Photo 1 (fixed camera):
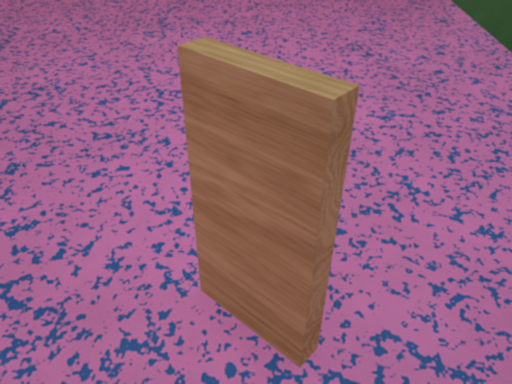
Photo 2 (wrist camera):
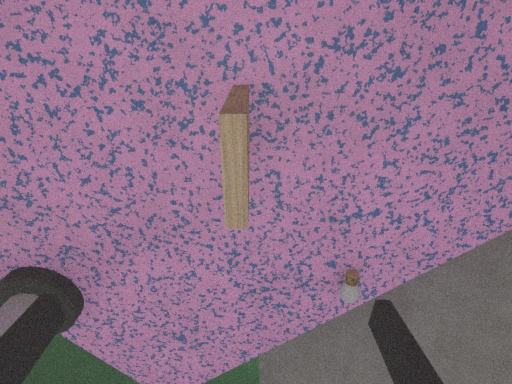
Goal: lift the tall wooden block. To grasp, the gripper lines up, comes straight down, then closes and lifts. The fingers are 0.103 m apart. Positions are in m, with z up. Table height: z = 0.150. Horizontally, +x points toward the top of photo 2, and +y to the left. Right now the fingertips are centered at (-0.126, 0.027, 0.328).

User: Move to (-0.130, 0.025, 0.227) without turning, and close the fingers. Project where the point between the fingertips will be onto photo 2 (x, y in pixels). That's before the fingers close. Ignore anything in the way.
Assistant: (239, 188)

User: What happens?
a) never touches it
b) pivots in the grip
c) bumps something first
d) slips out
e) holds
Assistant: e

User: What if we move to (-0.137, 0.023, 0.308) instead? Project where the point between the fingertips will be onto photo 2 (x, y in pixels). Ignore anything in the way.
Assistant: (237, 289)

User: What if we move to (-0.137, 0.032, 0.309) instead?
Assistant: (214, 291)

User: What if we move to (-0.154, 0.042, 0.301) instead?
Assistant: (197, 303)

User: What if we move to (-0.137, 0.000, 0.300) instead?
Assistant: (290, 273)

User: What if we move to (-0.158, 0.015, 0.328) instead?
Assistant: (255, 367)

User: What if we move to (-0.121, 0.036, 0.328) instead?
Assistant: (192, 298)

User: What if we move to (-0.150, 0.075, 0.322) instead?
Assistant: (103, 340)
